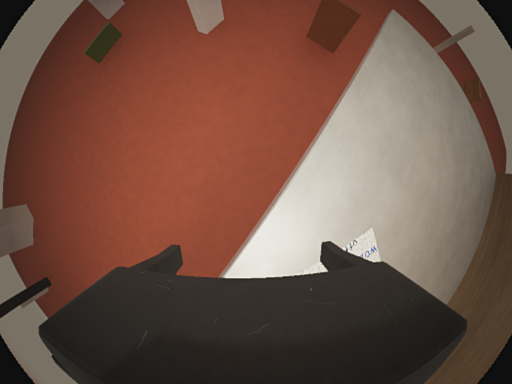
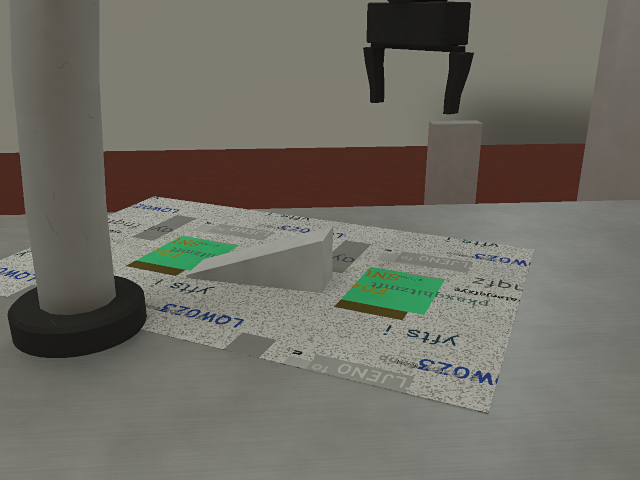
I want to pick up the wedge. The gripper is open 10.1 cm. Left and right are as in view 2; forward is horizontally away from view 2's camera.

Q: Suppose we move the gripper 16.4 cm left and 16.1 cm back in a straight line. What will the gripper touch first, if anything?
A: Nothing
